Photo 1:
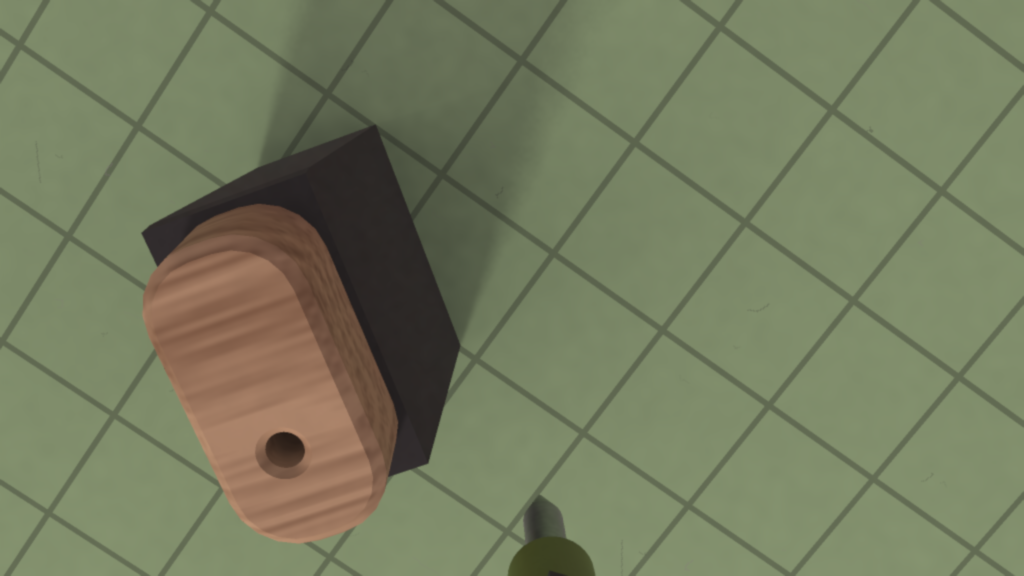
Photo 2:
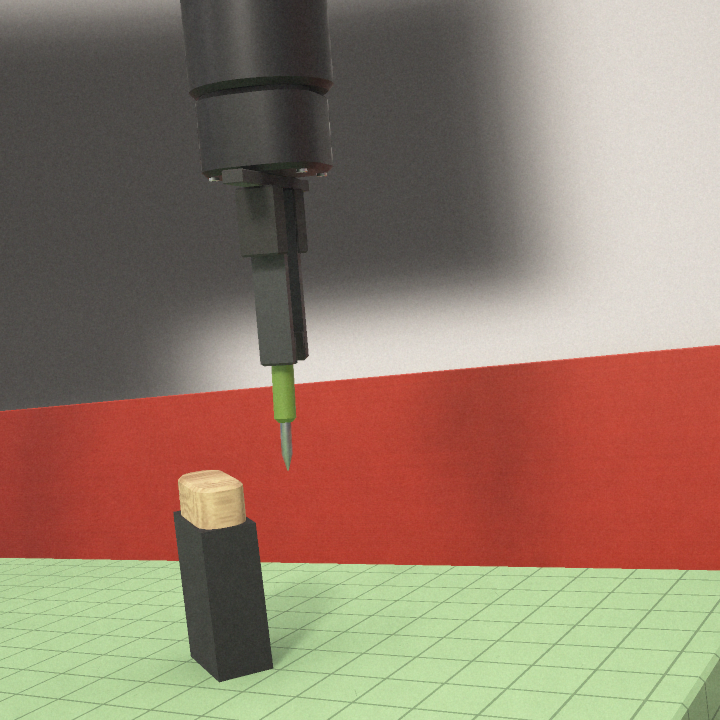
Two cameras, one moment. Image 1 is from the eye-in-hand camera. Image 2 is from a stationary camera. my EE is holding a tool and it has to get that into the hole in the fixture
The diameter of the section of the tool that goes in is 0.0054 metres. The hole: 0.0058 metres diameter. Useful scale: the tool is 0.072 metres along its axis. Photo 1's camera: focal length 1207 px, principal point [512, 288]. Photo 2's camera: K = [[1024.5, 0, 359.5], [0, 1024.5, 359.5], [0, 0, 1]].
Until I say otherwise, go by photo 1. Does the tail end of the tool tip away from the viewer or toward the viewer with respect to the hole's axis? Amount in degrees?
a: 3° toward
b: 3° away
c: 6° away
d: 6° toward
d
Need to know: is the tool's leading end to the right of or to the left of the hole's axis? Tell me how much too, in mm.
37.2 mm right
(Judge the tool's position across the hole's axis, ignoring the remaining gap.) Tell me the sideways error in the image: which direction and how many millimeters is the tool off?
Right, 37.2 mm
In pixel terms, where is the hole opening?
[283, 453]
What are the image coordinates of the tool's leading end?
[539, 497]
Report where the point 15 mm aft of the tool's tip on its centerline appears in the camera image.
[546, 541]
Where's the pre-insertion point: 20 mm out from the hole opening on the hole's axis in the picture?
[255, 521]
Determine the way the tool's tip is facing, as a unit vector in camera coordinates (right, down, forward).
[-0.03, -0.22, 0.98]
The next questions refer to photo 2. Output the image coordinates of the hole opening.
[212, 481]
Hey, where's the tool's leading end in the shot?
[288, 470]
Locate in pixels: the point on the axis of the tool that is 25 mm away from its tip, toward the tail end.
[285, 418]
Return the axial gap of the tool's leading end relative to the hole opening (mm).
3.2
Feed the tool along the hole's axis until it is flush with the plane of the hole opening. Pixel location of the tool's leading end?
[288, 476]
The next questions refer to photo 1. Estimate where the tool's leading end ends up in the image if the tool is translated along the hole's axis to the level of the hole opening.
[539, 487]
